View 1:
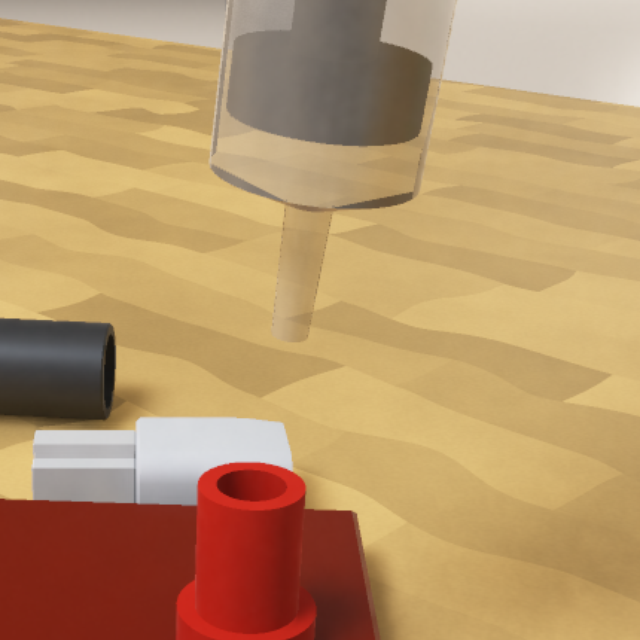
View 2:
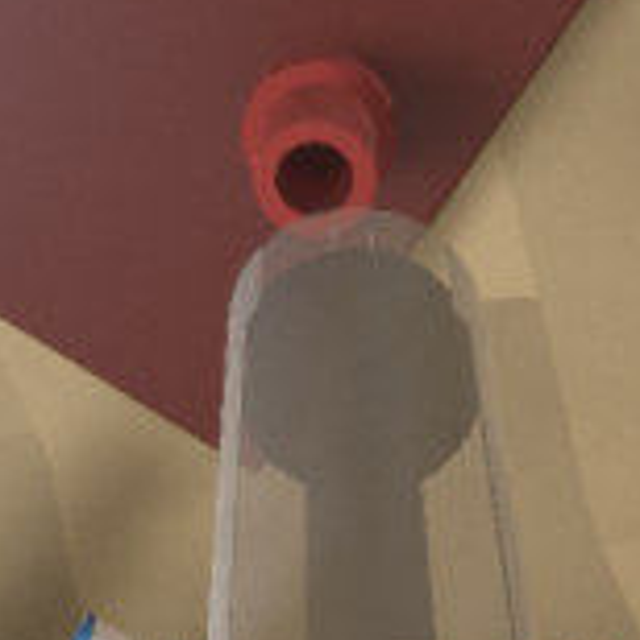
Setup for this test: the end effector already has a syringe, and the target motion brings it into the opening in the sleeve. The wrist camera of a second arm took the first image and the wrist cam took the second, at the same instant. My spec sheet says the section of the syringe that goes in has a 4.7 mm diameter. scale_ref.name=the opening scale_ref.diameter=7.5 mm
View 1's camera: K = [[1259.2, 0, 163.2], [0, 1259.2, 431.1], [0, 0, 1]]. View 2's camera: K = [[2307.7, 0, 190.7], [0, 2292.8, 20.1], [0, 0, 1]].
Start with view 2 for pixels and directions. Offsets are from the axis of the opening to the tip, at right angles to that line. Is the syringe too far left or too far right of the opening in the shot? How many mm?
Right, 4 mm
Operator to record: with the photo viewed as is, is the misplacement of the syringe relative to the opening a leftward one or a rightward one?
Rightward
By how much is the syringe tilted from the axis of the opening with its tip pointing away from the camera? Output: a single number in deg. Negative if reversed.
-6
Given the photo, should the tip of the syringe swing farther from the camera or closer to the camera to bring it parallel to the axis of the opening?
Farther
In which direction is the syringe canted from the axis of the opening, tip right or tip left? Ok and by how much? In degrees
2° left
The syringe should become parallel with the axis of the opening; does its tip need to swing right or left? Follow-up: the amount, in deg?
2° right
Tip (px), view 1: x=289, y=334
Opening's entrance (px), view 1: x=251, y=485
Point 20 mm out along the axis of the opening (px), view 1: x=259, y=305
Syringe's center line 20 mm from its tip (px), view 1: x=319, y=141
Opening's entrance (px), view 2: x=314, y=179
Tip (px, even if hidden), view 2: x=351, y=236
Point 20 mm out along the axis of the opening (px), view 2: x=308, y=246
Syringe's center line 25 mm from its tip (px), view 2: x=358, y=370
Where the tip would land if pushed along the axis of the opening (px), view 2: x=353, y=182
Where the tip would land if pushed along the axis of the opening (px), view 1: x=281, y=478
